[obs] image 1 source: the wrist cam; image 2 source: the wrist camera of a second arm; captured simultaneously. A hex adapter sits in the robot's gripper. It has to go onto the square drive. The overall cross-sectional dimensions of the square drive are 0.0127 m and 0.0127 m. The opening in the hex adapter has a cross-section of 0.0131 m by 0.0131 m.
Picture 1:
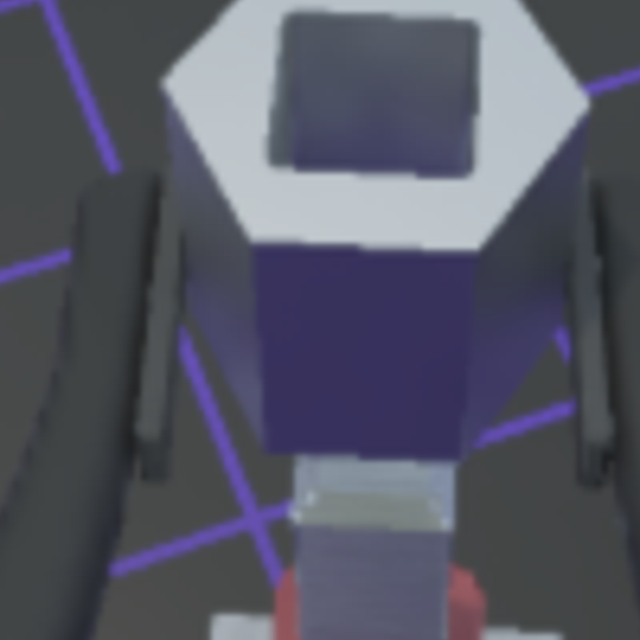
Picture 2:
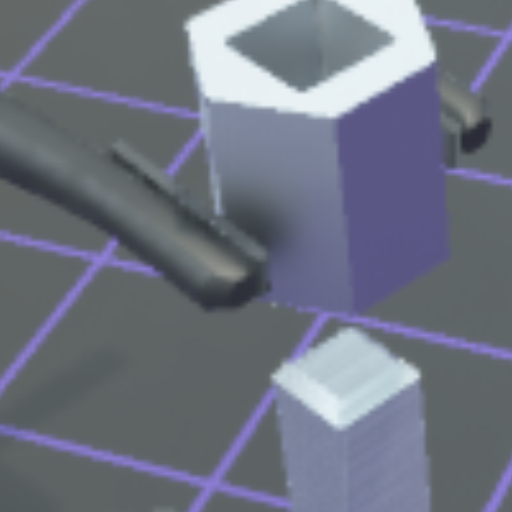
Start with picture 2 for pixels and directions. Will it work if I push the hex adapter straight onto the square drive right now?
Yes. It's lined up and straight, so guide it straight on.
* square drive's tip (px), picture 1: (376, 443)
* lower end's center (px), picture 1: (374, 318)
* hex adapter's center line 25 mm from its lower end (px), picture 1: (375, 104)
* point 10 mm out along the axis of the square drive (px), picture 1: (377, 377)
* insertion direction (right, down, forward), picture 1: [0.00, 0.63, 0.77]
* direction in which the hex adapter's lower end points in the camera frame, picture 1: [-0.01, 0.63, 0.77]
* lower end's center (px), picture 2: (332, 240)
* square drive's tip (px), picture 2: (344, 363)
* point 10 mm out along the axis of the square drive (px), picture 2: (337, 297)
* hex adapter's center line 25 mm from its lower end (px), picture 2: (311, 51)
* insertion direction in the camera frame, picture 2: [0.03, 0.72, 0.69]
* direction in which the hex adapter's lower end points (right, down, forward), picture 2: [0.03, 0.72, 0.69]
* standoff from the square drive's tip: 18.2 mm
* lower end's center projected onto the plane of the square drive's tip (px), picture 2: (346, 362)
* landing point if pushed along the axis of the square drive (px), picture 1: (374, 443)

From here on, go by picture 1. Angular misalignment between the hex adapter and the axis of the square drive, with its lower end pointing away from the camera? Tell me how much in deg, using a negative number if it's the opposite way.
-0.1
